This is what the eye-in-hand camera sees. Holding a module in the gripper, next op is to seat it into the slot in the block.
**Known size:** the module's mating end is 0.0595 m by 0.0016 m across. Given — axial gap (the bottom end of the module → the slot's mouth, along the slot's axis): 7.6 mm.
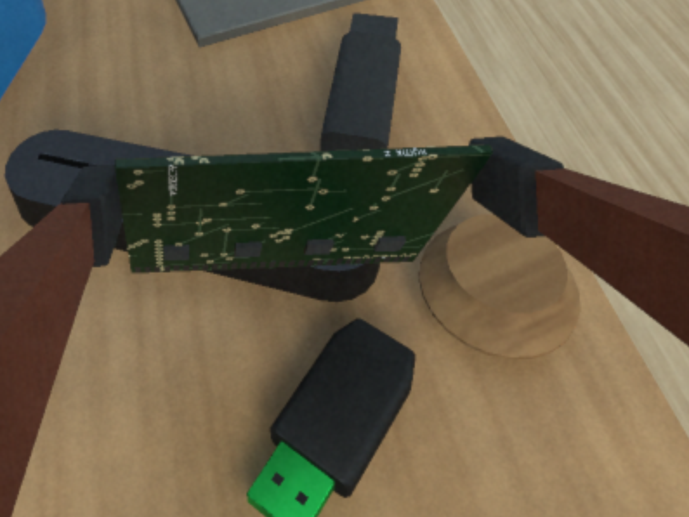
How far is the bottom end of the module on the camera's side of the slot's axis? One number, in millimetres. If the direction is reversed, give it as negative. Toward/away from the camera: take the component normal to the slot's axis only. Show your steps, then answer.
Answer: Leading end at (272, 264), slot at (143, 177)
Gap along the axis ≈ 7.6 mm
Pushed straight in, it lands at (272, 283)
Its miss has a component of 121.6 px nearer to the camera
Scale that way ≈ 3.61 px/mm
Offset = 121.6 / 3.61 = 33.7 mm
Answer: 33.7

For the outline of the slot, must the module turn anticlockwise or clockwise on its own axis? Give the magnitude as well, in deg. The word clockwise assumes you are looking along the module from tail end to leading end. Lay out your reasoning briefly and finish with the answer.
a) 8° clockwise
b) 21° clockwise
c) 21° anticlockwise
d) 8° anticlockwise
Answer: Across its leading end, its midline runs from (135, 269) to (407, 258)
Matched to the slot, that would run from (143, 223) to (409, 308)
So it's rolled about 21° anticlockwise
Answer: b

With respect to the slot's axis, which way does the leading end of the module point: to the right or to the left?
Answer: Left

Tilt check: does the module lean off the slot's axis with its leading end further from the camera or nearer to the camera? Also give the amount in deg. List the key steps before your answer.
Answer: Leading end at (272, 264)
30 mm back along its center line: (289, 206)
If it were straight, that would be at (268, 176)
The difference has a component of 30.7 px nearer to the camera
At about 4.56 px/mm, that's 30.7 / 4.56 = 6.7 mm
Its tail end leans asin(6.7 / 30) = 13° that way, so its leading end points further from the camera
Answer: 13° further
